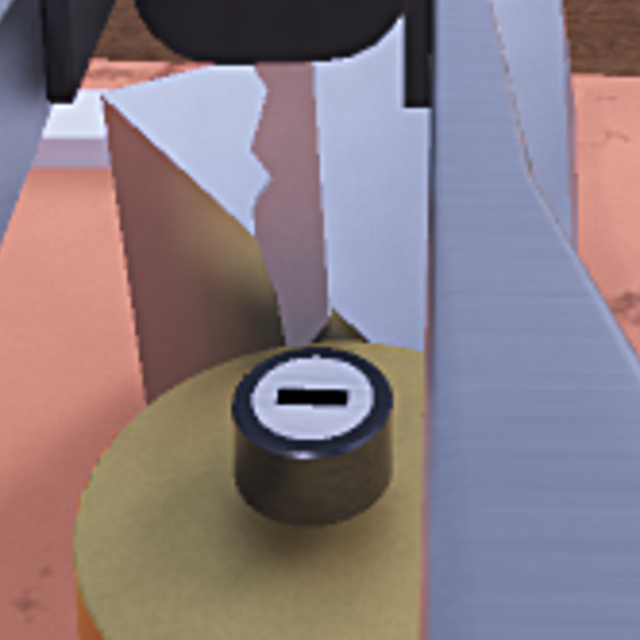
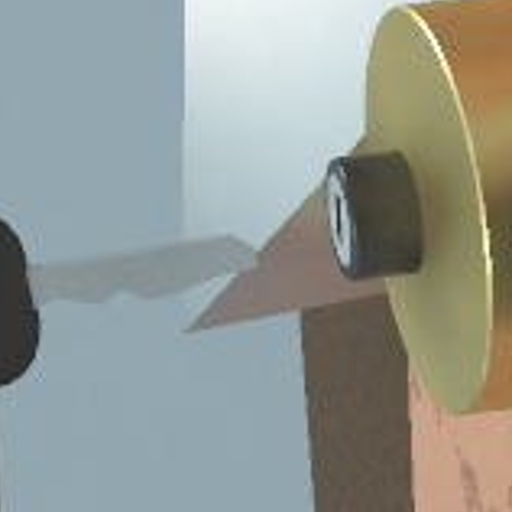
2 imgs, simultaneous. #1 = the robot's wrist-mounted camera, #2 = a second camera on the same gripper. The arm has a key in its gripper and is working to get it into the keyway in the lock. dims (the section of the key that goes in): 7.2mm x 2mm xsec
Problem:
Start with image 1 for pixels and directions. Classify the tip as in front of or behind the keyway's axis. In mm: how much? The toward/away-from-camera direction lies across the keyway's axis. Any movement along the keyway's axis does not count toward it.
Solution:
7.1 mm in front
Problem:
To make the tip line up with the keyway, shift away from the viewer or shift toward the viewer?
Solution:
Away
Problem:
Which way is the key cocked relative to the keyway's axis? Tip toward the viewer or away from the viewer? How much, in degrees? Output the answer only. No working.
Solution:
5 degrees toward
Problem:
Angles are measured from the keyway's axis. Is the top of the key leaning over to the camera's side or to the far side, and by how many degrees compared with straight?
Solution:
To the far side, 5 degrees.
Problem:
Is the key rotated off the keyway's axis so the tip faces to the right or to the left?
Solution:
Right
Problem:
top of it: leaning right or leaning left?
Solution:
left
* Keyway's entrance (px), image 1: (312, 397)
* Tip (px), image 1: (298, 340)
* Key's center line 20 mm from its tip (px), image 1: (285, 164)
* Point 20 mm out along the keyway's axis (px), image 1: (310, 241)
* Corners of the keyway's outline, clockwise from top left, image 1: (278, 387), (349, 390), (347, 407), (275, 404)
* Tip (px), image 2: (256, 256)
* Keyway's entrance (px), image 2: (339, 220)
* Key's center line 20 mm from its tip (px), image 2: (113, 278)
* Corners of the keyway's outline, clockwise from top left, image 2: (335, 191), (340, 198), (343, 249), (338, 241)
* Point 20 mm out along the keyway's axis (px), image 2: (199, 238)
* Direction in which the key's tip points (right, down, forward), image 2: [0.98, -0.16, -0.14]
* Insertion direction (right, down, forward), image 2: [0.99, -0.13, -0.05]
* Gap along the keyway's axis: 13.1 mm
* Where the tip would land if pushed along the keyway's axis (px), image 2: (352, 244)
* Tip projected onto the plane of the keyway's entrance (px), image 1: (299, 444)
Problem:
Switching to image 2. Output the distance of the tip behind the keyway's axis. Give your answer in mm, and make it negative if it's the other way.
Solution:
-6.4
